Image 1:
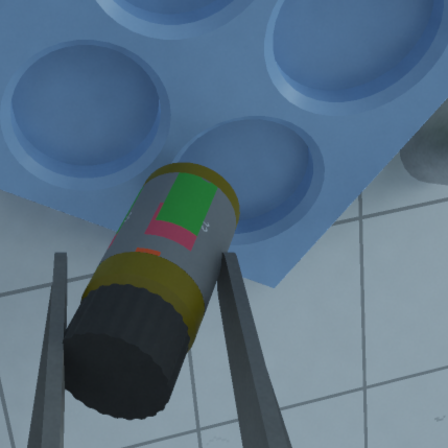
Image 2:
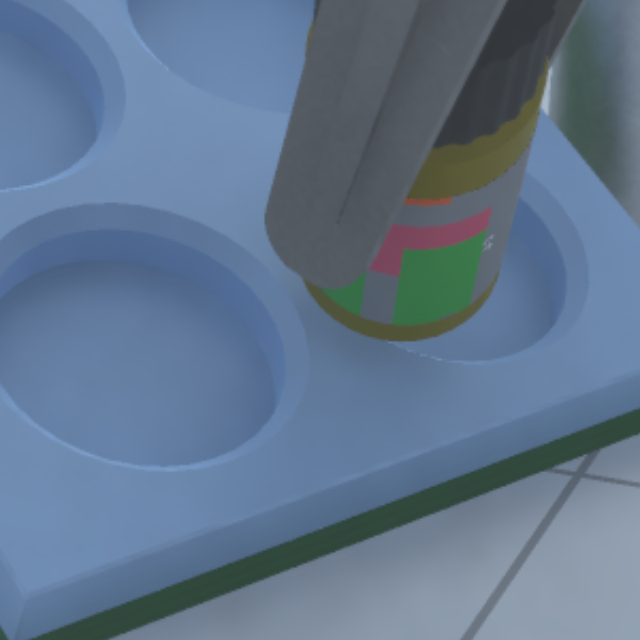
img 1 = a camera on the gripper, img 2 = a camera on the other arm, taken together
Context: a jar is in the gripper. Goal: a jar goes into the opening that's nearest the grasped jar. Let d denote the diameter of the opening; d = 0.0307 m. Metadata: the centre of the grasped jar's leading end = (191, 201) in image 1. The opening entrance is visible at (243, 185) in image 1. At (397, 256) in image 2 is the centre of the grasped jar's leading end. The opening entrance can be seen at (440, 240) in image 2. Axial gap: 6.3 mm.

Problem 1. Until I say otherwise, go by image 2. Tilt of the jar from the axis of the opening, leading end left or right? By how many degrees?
6° right

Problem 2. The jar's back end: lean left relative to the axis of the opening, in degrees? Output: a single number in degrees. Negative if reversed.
6

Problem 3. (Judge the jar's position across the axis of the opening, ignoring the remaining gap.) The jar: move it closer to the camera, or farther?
Farther

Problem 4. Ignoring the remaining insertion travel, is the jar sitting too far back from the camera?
No.

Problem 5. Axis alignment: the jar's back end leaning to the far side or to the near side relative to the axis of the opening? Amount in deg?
20° to the near side

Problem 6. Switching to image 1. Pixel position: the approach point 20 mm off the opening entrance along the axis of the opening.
(259, 246)

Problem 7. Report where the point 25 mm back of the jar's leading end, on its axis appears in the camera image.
(157, 274)

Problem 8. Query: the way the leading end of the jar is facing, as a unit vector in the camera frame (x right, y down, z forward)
[0.35, -0.64, 0.68]

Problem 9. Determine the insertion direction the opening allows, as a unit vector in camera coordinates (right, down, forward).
[0.00, -0.71, 0.71]

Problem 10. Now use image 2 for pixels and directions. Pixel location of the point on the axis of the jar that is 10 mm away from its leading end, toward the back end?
(404, 210)

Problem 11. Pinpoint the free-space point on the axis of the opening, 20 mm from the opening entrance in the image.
(499, 108)

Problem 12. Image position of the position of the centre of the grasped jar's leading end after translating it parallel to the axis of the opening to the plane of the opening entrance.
(380, 296)

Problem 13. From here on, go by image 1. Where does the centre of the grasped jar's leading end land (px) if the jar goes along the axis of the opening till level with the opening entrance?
(188, 183)

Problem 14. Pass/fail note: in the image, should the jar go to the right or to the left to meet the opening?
To the right

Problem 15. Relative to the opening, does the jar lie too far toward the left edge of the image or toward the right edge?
It lies too far toward the left edge.

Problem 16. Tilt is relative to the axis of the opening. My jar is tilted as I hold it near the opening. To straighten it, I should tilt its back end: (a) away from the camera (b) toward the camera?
a

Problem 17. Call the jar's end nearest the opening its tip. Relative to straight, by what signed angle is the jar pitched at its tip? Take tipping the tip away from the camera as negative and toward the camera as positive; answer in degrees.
-8°
